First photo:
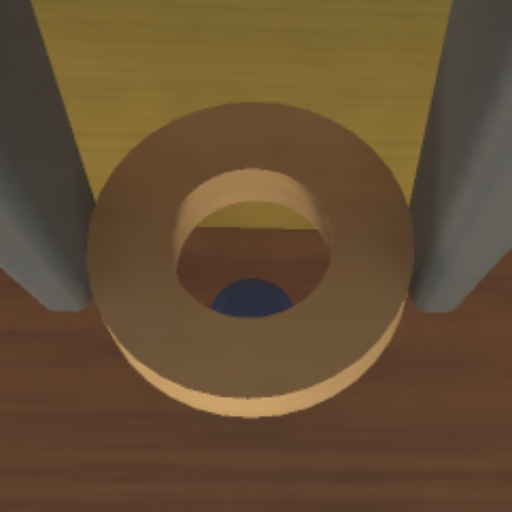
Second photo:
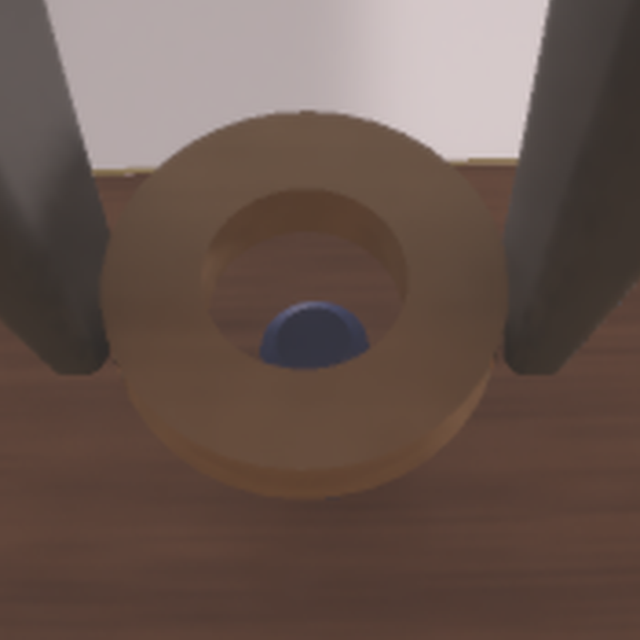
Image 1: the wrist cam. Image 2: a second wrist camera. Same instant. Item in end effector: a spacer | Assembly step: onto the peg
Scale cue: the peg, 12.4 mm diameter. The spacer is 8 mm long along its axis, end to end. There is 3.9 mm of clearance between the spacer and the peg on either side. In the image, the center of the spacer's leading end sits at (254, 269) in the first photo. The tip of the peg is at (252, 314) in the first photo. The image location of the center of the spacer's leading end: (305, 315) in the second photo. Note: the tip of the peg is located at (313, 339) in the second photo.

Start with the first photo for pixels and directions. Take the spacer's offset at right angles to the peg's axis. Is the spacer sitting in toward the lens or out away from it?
out
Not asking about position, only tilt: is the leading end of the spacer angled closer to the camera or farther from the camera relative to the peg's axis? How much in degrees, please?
Closer, 3°
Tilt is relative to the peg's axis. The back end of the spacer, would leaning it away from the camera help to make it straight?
No
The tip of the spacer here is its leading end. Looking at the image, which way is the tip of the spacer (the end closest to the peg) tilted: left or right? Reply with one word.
right
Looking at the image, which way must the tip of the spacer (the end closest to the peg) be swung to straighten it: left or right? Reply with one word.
left
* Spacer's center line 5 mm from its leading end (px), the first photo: (252, 252)
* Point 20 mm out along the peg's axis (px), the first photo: (254, 260)
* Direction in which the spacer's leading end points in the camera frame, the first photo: [-0.01, 0.35, 0.94]
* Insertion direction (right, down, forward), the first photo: [-0.07, 0.31, 0.95]
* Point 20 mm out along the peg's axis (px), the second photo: (299, 239)
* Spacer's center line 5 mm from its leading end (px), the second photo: (305, 291)
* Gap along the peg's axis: 10 mm
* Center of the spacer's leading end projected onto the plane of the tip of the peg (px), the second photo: (312, 361)
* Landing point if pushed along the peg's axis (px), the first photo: (253, 295)
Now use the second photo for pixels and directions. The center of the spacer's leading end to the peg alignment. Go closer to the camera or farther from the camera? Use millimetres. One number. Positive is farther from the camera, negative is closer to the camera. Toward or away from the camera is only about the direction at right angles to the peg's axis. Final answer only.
+3
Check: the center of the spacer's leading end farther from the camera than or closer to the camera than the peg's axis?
Closer
